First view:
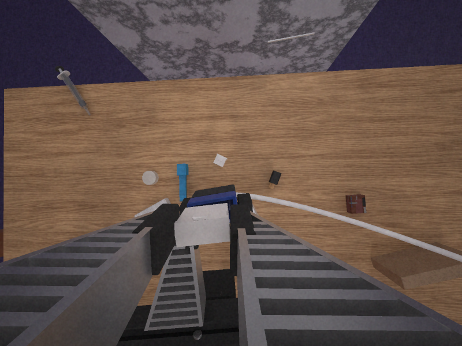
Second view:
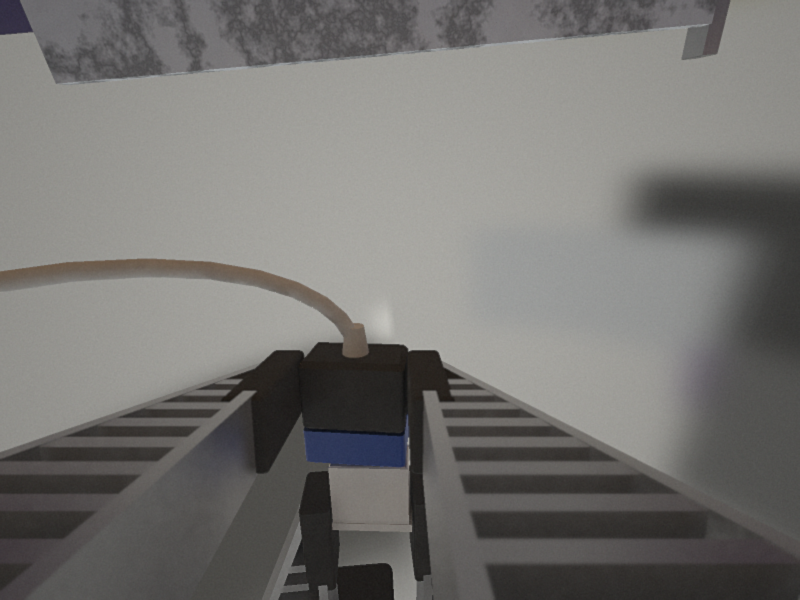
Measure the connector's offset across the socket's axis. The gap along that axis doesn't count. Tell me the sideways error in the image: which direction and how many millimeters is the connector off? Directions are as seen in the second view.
Right, 2.3 mm
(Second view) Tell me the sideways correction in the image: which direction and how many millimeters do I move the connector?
Left, 2.3 mm
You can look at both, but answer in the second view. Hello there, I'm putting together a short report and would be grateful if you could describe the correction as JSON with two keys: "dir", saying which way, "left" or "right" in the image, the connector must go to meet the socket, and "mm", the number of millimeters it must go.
{"dir": "left", "mm": 2.3}
